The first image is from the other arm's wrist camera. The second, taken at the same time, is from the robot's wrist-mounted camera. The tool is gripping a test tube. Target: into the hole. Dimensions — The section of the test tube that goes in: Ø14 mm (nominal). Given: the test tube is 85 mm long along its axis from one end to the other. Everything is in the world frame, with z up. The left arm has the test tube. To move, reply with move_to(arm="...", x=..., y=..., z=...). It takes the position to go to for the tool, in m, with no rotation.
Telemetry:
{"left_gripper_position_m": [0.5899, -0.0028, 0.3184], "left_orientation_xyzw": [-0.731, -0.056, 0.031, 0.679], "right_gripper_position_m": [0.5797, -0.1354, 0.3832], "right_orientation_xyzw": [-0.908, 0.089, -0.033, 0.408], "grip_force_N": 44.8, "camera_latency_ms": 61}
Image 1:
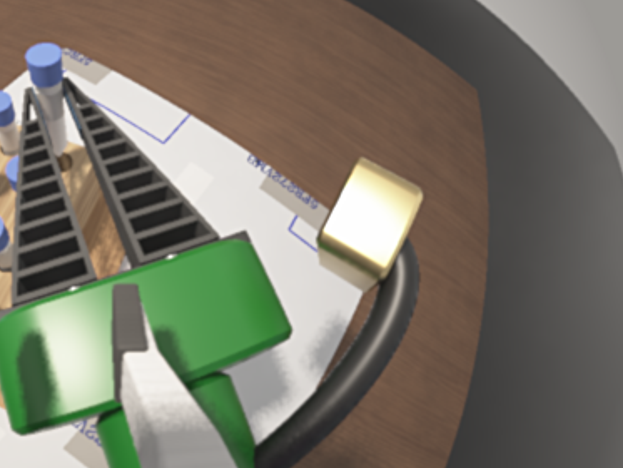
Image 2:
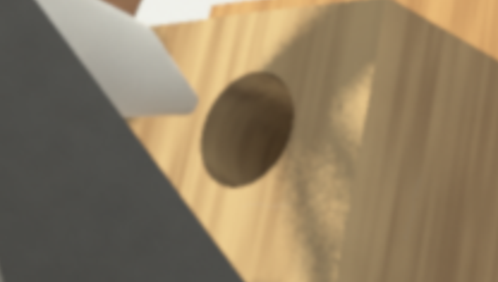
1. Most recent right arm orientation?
[-0.908, 0.089, -0.033, 0.408]
